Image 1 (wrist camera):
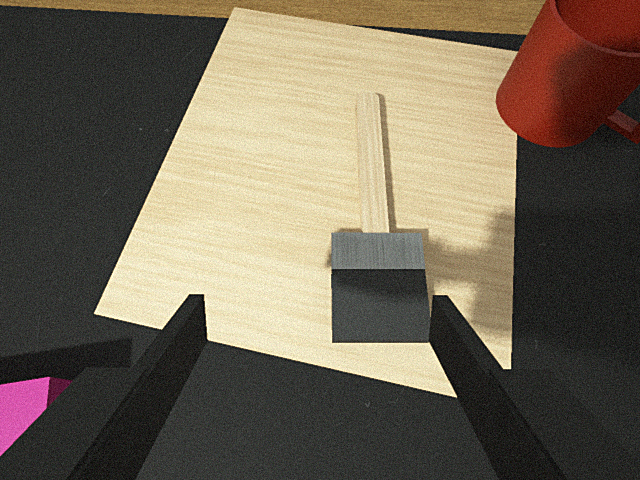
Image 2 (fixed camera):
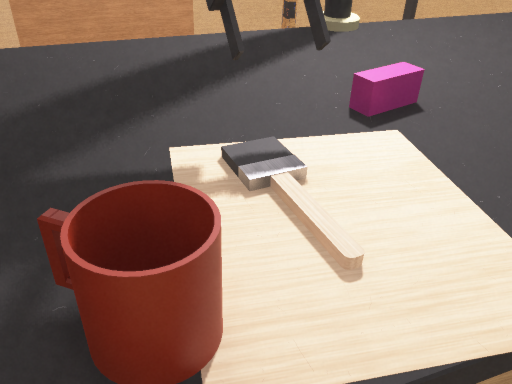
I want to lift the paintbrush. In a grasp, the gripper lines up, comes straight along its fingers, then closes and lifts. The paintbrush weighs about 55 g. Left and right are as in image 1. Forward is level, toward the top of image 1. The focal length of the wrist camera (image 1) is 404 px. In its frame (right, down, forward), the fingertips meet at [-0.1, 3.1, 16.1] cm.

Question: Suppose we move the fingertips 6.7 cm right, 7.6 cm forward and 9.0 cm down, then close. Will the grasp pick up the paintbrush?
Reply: No

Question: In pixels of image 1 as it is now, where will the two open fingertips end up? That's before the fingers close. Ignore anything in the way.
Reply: [350, 236] and [481, 237]

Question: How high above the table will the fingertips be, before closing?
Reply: 1.1 cm
